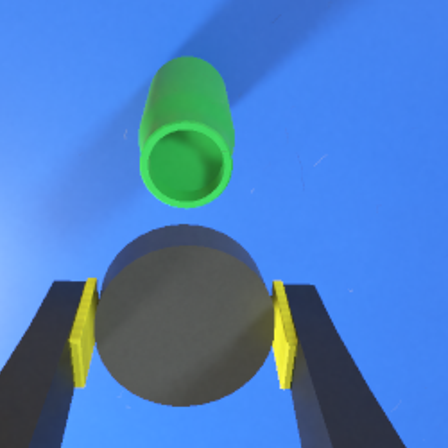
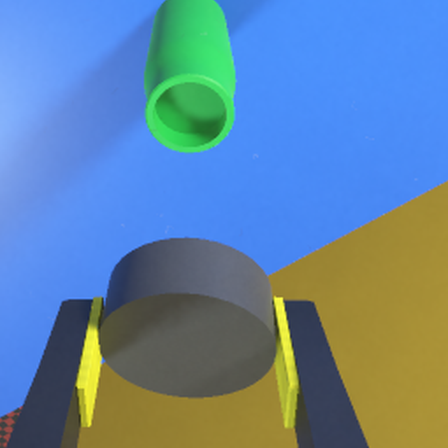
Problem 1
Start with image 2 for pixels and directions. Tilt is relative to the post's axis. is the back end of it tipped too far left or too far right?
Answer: left
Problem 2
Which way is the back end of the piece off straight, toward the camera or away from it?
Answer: Away from the camera, by 9°.
